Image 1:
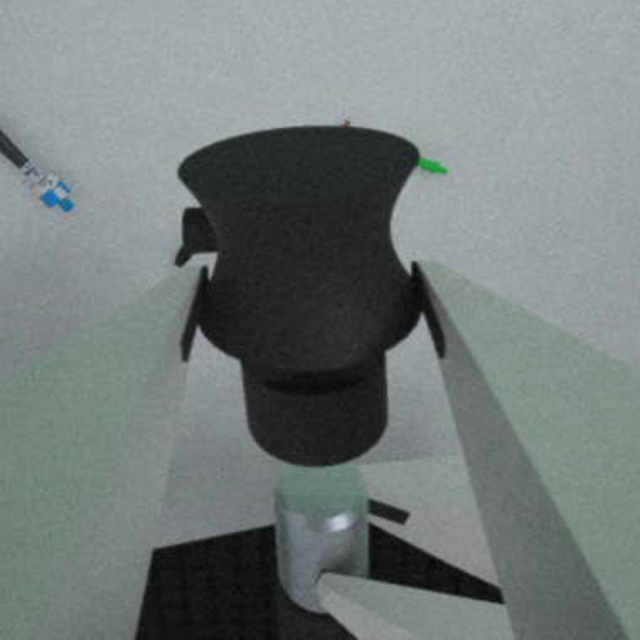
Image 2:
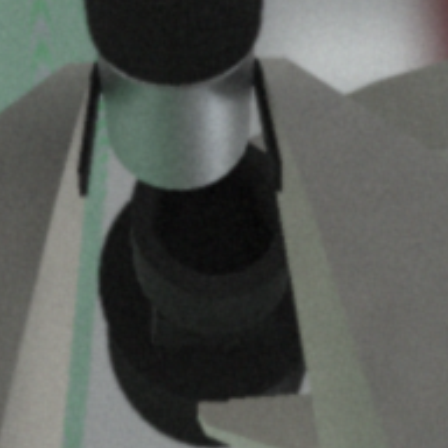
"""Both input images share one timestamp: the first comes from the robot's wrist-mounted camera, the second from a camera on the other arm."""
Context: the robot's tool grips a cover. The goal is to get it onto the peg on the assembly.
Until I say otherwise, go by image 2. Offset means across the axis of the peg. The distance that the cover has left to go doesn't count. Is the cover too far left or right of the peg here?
right
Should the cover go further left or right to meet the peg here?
left
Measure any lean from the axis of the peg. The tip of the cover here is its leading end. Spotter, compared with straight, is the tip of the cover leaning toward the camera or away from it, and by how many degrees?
Toward the camera, 2°
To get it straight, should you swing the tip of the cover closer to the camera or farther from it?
farther
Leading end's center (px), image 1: (317, 411)
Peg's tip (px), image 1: (320, 483)
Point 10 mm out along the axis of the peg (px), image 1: (319, 453)
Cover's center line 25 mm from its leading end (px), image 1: (309, 321)
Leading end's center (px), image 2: (214, 209)
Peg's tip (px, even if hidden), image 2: (178, 129)
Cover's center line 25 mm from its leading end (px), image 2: (210, 261)
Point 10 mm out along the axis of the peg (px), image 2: (179, 159)
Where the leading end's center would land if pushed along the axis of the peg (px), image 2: (215, 127)
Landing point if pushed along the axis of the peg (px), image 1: (320, 505)
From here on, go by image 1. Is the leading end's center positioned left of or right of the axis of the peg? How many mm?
0.2 mm left
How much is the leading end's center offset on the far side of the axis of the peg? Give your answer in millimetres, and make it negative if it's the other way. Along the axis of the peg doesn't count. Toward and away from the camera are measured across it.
-6.6
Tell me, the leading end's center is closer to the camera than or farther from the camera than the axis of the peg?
Closer
